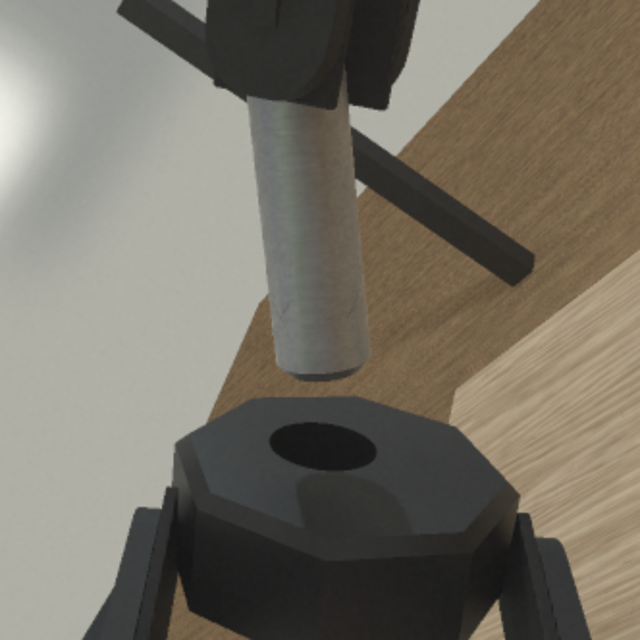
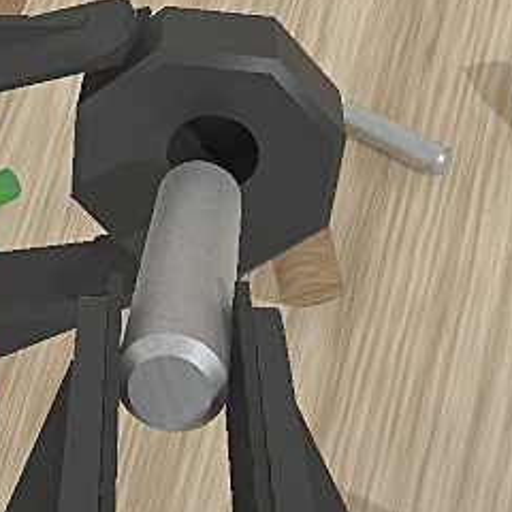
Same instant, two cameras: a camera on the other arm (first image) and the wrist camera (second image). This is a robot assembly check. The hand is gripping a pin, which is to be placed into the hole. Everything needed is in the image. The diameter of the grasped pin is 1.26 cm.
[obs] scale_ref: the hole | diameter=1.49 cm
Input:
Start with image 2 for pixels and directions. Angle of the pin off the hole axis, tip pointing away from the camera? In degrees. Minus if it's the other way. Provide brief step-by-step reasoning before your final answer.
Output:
Tip at (200,195)
50 mm back along its center line: (170,384)
If it were straight, that would be at (186,456)
The difference has a component of 63.1 px closer to the camera
At about 6.4 px/mm, that's 63.1 / 6.4 = 9.9 mm
Its back end leans asin(9.9 / 50) = 11° that way, so its tip points farther from the camera
Answer: 11
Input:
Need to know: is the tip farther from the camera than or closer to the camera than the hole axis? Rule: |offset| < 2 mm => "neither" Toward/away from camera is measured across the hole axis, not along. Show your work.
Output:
Image 2: tip at (200,195), hole at (212,154)
Image 1: tip at (324,370), hole at (322,445)
Let g be the gap along the axis, d the offset away from image 2's camera, and s the offset to the right in image 2
s ≈ -1.7 mm
In image 2 it looks 6.3 mm out along the axis: 0.56 g + 0.83 d + 0.01 s = 6.3
In image 1 it looks 9.8 mm out along the axis: 0.9 g - 0.16 d + 0.4 s = 9.8
Solving: g = 11.6 mm, d = -0.2 mm
Answer: neither
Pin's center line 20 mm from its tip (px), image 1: (310,222)
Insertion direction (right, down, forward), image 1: [-0.09, 0.96, 0.26]
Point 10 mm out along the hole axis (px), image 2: (211,191)
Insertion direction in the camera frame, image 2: [0.12, -0.48, 0.87]
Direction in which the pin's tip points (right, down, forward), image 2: [0.16, -0.30, 0.94]
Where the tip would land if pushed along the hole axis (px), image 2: (202,152)
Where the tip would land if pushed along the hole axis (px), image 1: (316,449)
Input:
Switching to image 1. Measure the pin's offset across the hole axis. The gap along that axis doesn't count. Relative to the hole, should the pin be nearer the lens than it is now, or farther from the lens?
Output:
Farther
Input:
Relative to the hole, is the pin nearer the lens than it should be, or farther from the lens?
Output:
Nearer
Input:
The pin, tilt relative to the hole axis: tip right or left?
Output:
Right
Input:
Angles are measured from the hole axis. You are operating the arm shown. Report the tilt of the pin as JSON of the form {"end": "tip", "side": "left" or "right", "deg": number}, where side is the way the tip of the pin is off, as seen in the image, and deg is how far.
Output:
{"end": "tip", "side": "right", "deg": 11}
